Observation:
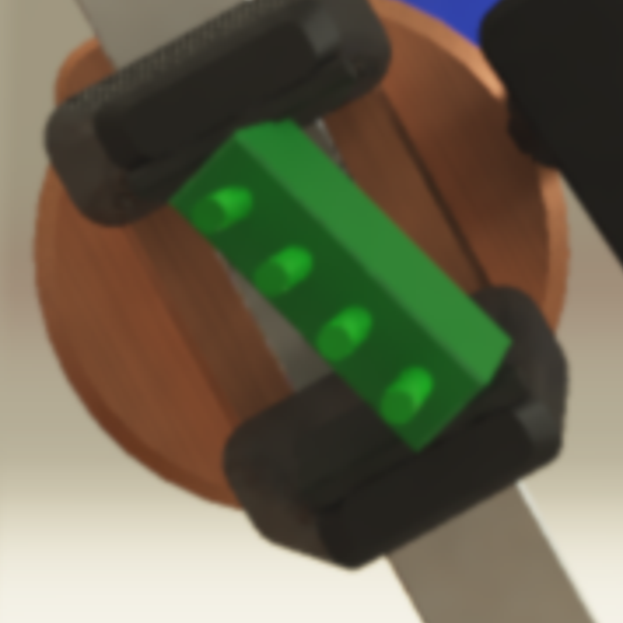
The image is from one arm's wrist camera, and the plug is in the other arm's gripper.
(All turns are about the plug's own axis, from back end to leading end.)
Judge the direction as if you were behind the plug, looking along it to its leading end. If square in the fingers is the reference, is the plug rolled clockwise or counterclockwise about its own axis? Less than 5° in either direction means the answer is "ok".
clockwise
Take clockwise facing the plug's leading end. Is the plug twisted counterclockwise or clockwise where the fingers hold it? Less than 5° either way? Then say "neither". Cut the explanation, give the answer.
counterclockwise
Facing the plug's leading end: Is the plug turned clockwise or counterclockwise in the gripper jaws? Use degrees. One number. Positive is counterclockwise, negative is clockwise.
+16.2
